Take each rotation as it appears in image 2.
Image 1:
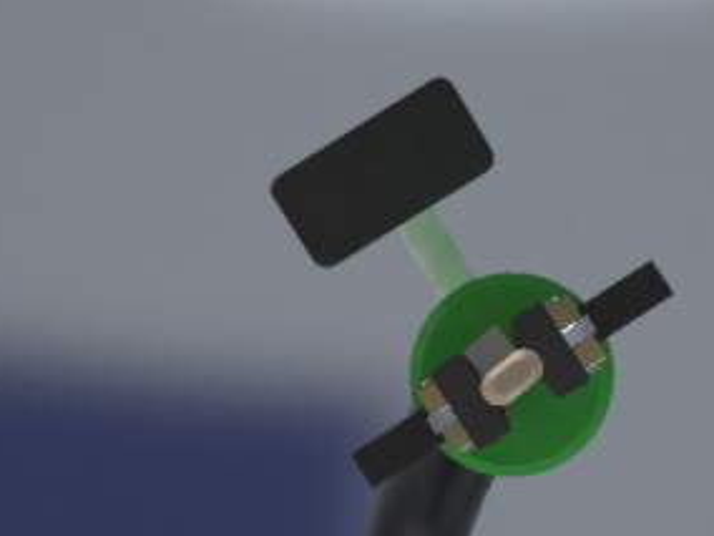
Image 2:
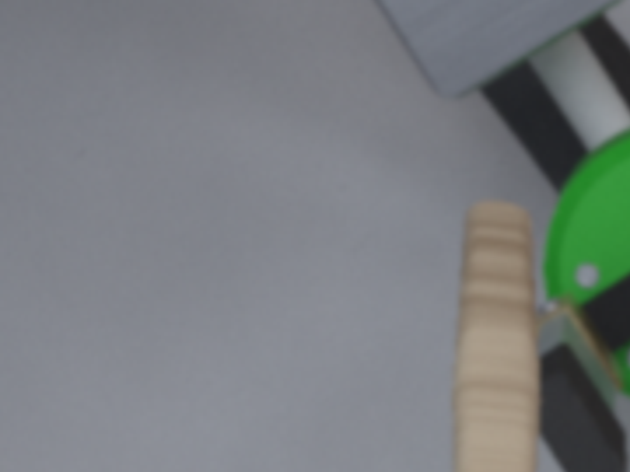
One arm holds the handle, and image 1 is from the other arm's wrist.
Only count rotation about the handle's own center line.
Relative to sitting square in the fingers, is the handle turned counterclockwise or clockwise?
clockwise
